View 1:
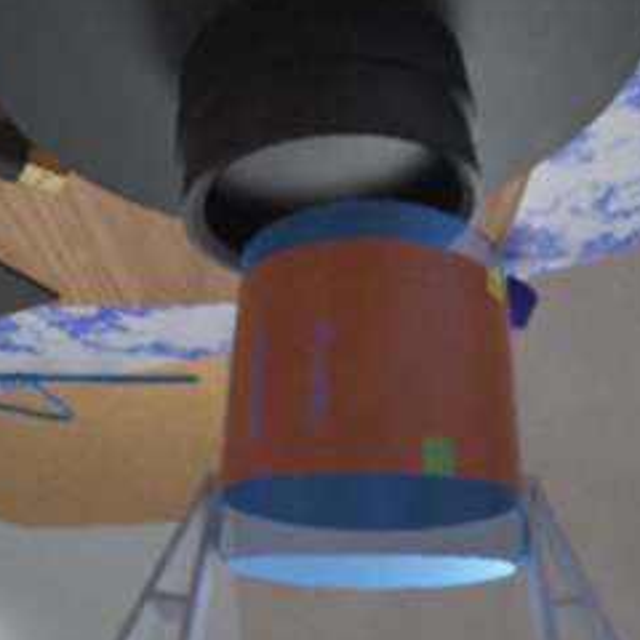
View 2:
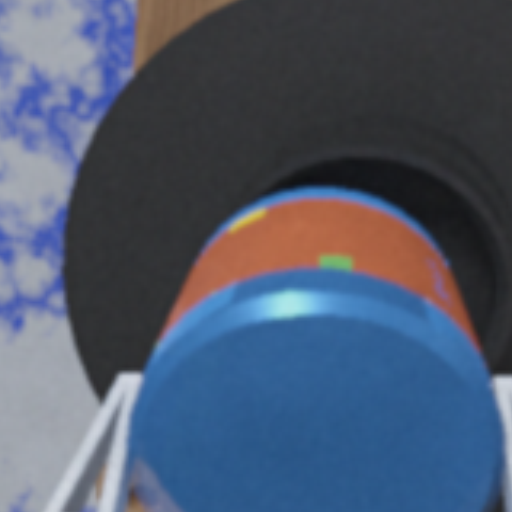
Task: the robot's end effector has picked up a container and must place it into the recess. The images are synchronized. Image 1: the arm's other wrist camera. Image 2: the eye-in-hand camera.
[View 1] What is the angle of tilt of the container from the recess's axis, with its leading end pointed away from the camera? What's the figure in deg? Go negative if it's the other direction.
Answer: +2

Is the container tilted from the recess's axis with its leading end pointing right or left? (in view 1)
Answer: Right

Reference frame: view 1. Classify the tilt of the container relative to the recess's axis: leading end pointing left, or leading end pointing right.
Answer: Right

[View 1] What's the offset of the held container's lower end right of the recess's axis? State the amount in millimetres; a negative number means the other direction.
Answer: +6.2

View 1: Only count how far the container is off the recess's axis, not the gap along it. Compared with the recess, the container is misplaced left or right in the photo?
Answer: Right

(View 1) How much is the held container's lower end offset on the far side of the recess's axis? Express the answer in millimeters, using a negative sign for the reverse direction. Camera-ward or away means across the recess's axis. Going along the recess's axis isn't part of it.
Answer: -0.1
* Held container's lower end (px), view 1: (373, 266)
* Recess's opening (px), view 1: (334, 221)
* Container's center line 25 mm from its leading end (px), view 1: (371, 395)
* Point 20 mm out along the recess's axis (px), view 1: (344, 317)
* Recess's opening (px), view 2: (362, 295)
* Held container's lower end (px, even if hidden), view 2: (321, 312)
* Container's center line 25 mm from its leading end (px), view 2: (319, 371)
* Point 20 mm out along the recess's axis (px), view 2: (351, 331)
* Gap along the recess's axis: 10.5 mm
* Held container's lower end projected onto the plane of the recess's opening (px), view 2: (329, 295)
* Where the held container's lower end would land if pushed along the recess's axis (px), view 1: (367, 217)
